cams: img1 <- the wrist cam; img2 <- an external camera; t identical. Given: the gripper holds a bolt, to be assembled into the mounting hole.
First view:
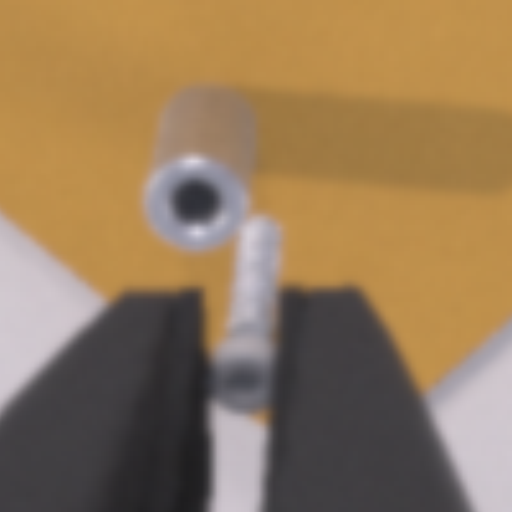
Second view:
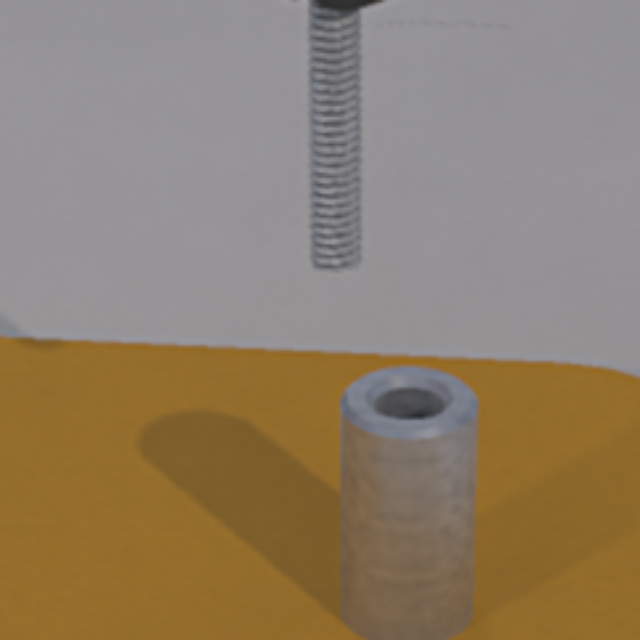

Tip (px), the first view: [260, 234]
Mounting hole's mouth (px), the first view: [195, 206]
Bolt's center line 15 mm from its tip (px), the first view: [249, 336]
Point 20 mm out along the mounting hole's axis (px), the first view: [173, 340]
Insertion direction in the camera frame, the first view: [0.00, -0.41, 0.91]
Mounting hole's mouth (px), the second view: [409, 397]
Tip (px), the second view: [336, 265]
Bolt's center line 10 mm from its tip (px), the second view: [335, 105]
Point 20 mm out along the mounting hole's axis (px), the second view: [414, 75]
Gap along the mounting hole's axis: 0.66 cm
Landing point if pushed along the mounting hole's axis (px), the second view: [335, 367]
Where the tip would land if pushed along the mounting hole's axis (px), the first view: [264, 193]

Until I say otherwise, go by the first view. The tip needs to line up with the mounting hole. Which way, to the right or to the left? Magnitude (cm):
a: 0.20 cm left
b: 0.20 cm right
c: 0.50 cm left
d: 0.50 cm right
c

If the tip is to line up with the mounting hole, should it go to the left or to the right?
Left

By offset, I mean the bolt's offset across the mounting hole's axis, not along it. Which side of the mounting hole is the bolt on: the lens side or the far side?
the lens side

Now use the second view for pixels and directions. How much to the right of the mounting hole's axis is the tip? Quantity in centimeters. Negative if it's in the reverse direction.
-0.42

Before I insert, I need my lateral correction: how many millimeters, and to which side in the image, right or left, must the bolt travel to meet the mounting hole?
4.2 mm, right
